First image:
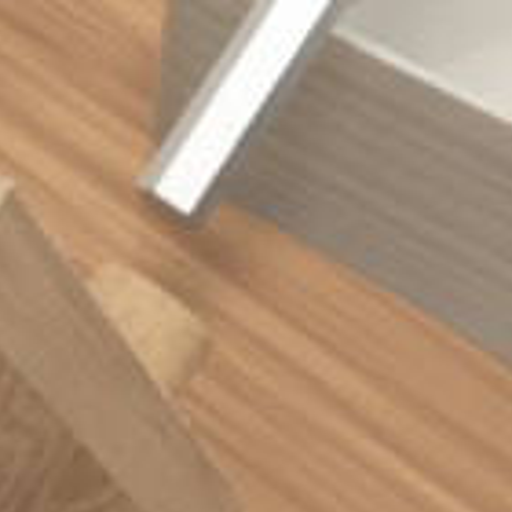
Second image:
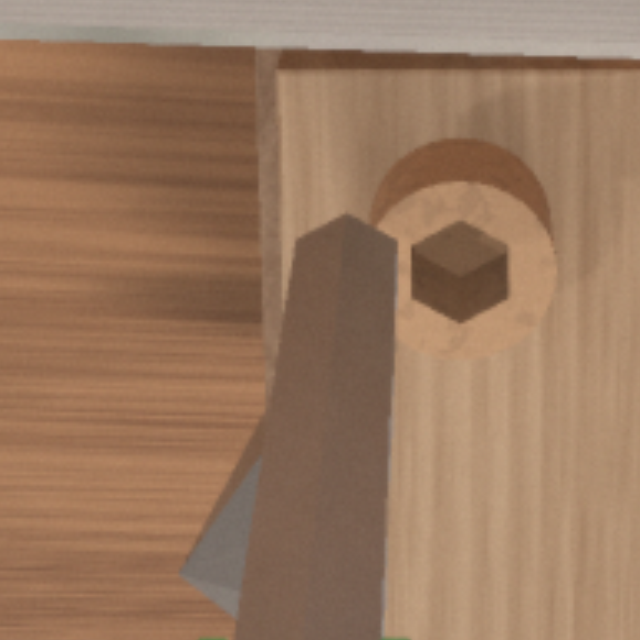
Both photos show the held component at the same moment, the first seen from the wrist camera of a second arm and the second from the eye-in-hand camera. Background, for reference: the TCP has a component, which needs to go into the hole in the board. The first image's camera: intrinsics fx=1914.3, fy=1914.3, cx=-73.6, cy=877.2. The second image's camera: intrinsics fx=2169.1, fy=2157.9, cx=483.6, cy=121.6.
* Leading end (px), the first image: (165, 212)
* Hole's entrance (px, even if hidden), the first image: (156, 305)
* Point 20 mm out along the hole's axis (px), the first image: (254, 159)
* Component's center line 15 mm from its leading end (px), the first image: (236, 104)
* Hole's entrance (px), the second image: (460, 272)
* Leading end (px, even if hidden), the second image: (347, 263)
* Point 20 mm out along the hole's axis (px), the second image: (460, 366)
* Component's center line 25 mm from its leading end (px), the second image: (333, 406)
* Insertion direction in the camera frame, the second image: [-0.01, -0.30, 0.95]
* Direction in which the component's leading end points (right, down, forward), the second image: [-0.02, -0.34, 0.94]
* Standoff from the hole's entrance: 11.6 mm
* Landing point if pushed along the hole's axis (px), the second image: (353, 215)
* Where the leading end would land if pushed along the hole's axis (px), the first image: (111, 293)
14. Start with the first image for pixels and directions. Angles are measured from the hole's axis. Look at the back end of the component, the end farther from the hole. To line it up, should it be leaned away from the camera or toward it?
Away
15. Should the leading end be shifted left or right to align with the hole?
Right
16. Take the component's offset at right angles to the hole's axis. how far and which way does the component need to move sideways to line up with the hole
5.3 mm right
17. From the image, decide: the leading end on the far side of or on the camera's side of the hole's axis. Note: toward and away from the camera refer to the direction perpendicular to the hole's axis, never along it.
Far side
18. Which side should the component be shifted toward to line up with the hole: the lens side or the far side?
the lens side
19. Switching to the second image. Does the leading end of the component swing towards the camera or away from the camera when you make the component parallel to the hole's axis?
Away
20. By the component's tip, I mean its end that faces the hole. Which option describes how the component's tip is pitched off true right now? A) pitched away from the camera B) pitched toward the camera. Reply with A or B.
B
